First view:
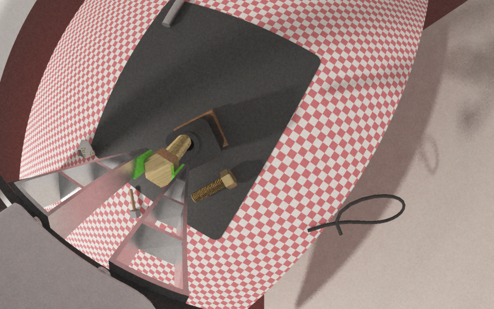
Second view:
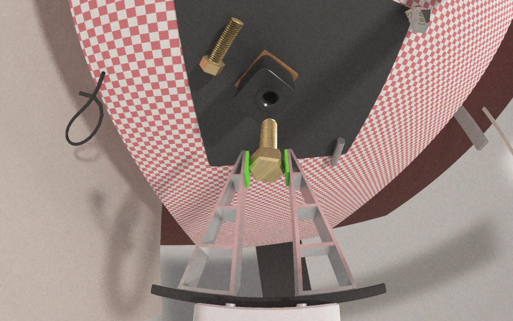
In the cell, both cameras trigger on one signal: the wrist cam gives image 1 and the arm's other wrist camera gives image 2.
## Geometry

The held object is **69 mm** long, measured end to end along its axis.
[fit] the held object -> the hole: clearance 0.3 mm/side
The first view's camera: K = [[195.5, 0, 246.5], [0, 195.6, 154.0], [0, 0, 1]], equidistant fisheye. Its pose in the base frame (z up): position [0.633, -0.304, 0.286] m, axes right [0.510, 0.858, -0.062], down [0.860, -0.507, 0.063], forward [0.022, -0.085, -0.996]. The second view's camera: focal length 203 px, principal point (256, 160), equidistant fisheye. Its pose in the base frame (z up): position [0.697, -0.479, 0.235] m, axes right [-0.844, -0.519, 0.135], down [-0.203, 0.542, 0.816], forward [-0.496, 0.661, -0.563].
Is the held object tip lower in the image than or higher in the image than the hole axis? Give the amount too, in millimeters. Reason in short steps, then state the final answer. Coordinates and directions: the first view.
Tip at (184, 141), hole at (187, 144)
Gap along the axis ≈ 30.6 mm
Pushed straight in, it lands at (190, 135)
Its miss has a component of 9.6 px up in the image
Scale that way ≈ 0.81 px/mm
Offset = 9.6 / 0.81 = 11.9 mm
So: Higher, 11.9 mm
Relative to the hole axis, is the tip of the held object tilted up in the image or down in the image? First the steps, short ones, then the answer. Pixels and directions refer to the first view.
Tip at (184, 141)
50 mm back along its center line: (167, 161)
If it were straight, that would be at (168, 155)
The difference has a component of 5.7 px down in the image
At about 1.17 px/mm, that's 5.7 / 1.17 = 4.9 mm
Its rear end leans asin(4.9 / 50) = 6° that way, so its tip points up in the image
So: Up
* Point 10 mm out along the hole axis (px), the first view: (185, 147)
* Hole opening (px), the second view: (270, 99)
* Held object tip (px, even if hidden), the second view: (269, 124)
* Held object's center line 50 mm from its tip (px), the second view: (267, 155)
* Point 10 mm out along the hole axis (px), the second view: (269, 103)
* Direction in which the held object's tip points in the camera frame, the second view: [0.08, -0.64, 0.76]
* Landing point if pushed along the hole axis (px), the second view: (270, 109)
